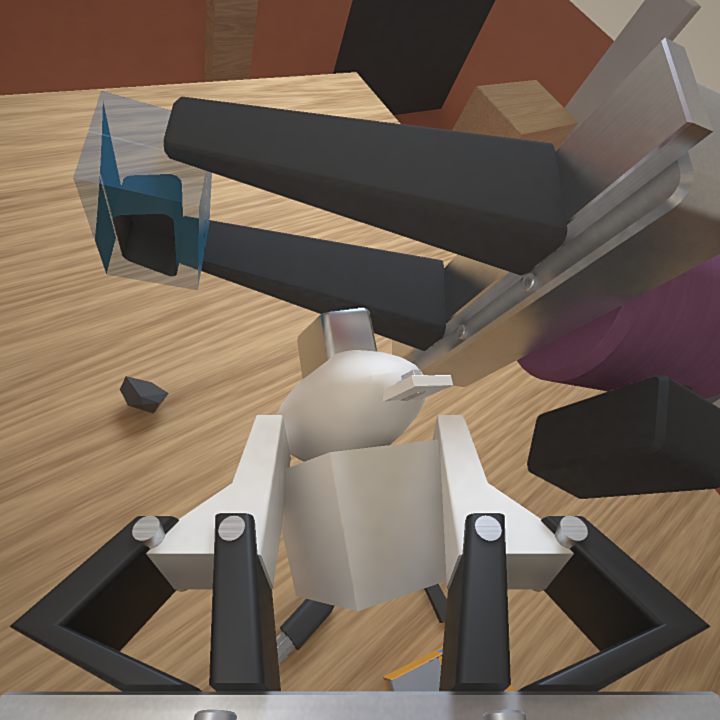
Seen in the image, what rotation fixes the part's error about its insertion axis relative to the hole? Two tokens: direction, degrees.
anticlockwise 11
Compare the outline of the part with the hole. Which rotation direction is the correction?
Counterclockwise
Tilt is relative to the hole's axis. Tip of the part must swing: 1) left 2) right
2
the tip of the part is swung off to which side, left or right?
left
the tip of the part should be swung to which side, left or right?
right
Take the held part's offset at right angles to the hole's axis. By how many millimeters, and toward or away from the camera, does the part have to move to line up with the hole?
1.2 mm toward the camera.
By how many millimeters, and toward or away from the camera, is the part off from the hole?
1.2 mm away from the camera.
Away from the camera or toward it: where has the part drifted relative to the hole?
Away from it
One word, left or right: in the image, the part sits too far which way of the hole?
right
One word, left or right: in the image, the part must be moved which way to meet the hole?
left
